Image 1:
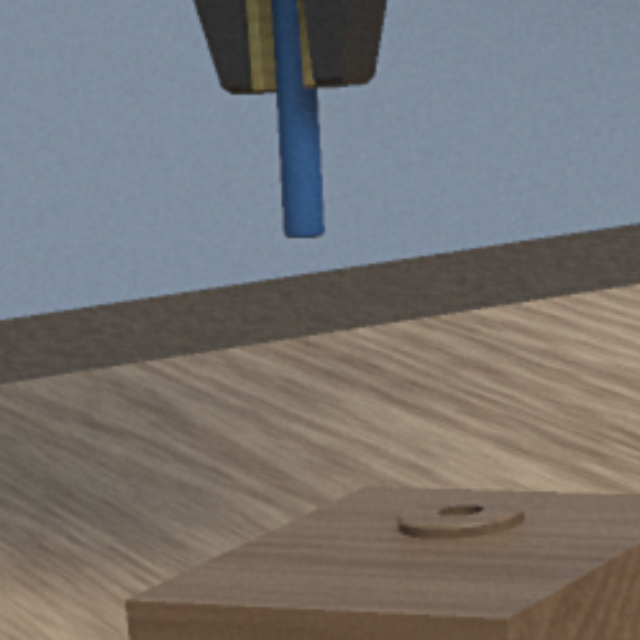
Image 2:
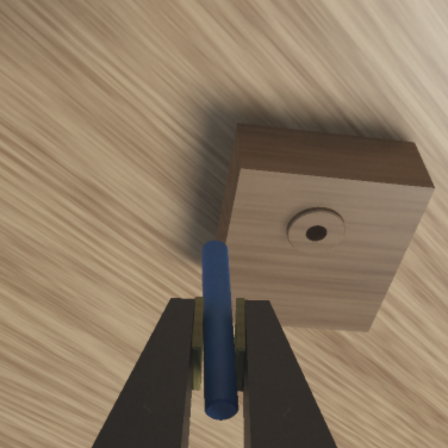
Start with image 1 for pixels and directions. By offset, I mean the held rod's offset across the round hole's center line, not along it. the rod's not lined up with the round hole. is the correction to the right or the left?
to the right
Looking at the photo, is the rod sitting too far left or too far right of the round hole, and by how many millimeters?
Too far left, 18.3 mm
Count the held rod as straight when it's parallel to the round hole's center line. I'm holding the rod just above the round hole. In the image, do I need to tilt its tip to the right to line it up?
Yes
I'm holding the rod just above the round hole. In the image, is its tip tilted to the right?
No
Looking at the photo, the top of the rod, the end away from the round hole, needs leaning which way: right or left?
left
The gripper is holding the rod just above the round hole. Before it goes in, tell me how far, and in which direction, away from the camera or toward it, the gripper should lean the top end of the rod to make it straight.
4 degrees, toward the camera
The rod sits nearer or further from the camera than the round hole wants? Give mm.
Further, 36.4 mm.
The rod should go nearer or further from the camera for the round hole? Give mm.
Nearer, 36.4 mm.
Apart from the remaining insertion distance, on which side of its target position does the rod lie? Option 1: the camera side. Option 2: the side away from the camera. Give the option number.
2
